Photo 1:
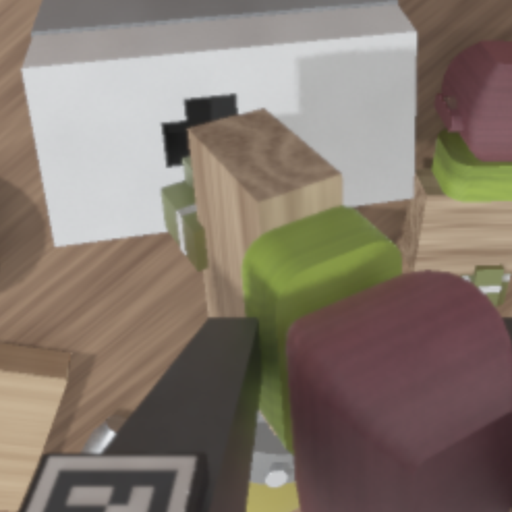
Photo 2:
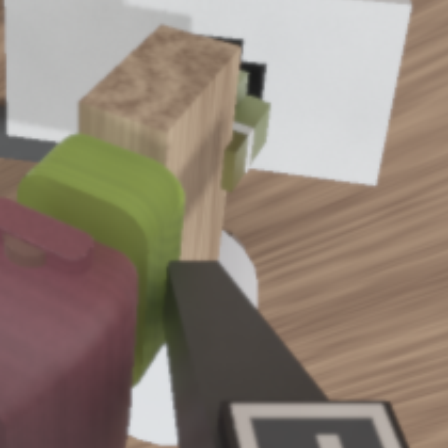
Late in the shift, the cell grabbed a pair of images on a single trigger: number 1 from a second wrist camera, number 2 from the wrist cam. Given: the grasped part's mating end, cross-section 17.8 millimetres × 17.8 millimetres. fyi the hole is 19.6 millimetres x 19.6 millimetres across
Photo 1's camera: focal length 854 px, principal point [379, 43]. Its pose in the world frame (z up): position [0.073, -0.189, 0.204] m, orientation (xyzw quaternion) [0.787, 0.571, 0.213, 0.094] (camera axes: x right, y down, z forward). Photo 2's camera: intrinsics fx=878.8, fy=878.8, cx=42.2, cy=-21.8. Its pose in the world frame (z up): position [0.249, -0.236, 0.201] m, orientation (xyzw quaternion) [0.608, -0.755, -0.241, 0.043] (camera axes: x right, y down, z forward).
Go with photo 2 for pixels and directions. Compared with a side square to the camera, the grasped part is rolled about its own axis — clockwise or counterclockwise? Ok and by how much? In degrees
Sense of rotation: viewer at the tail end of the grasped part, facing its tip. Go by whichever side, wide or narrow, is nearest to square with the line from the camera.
26° counterclockwise

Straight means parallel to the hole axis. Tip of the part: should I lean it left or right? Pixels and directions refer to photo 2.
Left.

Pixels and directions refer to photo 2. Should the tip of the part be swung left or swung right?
It should be swung left.

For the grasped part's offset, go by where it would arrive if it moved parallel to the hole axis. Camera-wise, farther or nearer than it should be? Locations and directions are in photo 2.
Nearer

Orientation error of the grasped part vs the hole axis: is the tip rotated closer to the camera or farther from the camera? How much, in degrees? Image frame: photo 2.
1° closer

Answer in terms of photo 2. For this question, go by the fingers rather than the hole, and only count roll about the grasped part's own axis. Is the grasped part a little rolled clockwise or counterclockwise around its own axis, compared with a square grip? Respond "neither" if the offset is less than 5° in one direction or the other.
neither
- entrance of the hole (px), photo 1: [214, 139]
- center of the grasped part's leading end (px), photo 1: [205, 191]
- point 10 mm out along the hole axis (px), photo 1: [217, 165]
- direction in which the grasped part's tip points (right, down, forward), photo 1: [-0.55, -0.32, 0.78]
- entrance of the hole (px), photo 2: [212, 80]
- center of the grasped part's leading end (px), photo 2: [223, 106]
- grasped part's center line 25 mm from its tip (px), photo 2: [163, 181]
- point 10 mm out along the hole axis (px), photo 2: [209, 107]
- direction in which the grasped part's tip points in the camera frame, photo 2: [0.55, -0.38, 0.75]
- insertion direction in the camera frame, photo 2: [0.23, -0.42, 0.88]
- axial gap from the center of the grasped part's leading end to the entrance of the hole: 13.7 mm
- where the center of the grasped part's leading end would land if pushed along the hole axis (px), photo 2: [226, 68]
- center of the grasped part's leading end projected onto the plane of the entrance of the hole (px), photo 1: [202, 155]

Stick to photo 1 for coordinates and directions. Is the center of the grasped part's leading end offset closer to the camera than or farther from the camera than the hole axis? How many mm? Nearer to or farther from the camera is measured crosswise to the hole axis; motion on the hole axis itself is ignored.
3.2 mm farther
